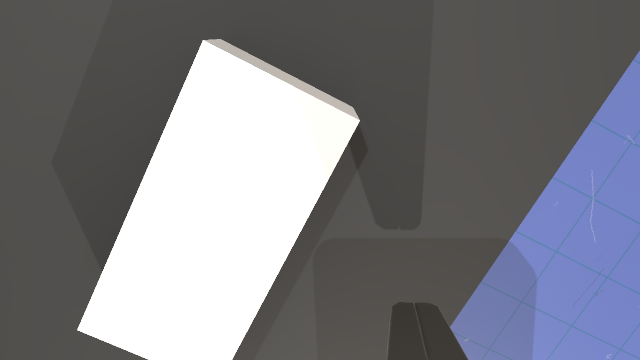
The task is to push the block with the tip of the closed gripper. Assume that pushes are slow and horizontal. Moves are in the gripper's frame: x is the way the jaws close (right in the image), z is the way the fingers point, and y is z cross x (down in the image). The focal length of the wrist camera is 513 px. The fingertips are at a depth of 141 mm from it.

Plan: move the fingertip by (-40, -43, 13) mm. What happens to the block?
It slides, and turns counterclockwise by about 30° (seen from above).
